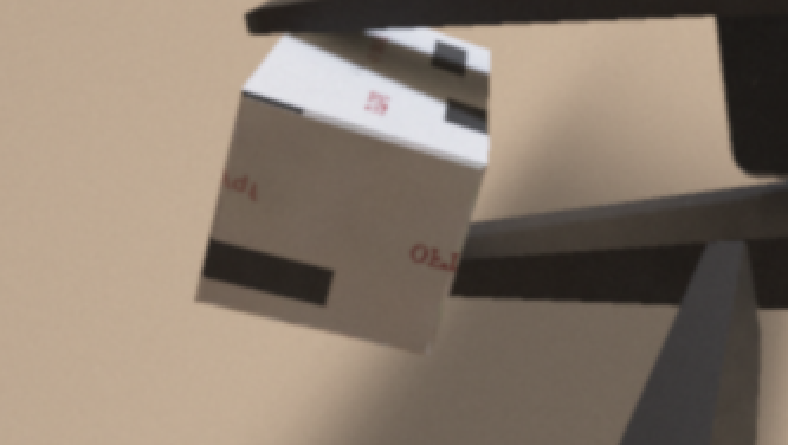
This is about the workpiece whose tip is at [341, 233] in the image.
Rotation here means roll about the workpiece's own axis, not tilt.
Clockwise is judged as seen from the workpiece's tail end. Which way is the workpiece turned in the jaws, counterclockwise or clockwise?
Counterclockwise
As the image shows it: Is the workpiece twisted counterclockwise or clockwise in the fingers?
Clockwise
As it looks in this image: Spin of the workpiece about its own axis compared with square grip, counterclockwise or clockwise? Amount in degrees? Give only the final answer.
Clockwise, 24.0°
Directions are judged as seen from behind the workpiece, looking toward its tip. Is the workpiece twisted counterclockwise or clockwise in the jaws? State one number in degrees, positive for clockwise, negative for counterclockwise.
-24.0
